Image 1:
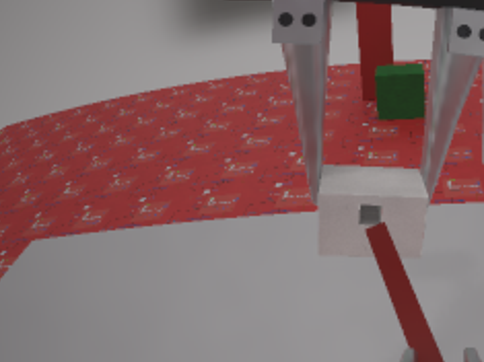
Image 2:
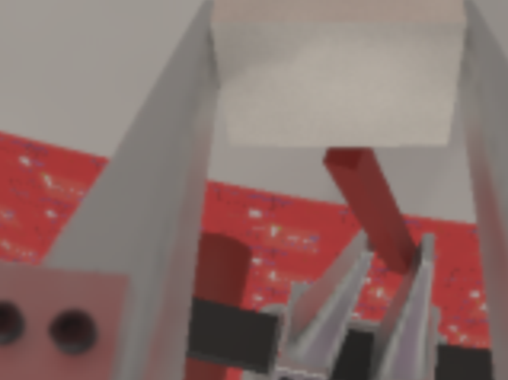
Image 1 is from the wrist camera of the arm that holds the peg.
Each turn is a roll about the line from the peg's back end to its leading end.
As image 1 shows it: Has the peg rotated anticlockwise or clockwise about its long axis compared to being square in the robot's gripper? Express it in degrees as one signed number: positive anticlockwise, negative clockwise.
10.5
